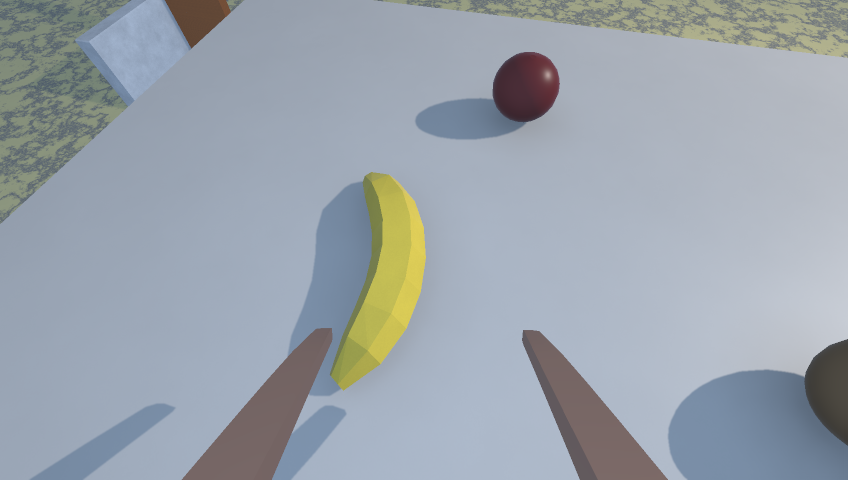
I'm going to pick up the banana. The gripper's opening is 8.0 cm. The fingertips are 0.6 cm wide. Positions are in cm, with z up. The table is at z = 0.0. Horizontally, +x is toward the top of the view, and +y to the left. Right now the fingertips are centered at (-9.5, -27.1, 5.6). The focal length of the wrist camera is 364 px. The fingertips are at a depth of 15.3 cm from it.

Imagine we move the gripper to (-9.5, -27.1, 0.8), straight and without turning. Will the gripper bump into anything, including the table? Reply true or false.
true

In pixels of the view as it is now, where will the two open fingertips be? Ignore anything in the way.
(351, 363) and (502, 364)

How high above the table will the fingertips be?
0.8 cm

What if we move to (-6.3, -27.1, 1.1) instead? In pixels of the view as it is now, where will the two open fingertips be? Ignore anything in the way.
(356, 303) and (496, 304)

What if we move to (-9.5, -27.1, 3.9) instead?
(340, 345) and (514, 347)

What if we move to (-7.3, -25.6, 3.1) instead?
(319, 306) and (475, 308)

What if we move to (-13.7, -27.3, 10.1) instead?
(281, 434) and (595, 438)

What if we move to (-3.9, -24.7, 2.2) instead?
(317, 258) and (454, 259)

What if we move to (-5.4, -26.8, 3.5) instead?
(345, 270) and (496, 271)

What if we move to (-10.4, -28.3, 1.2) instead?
(372, 378) and (529, 379)
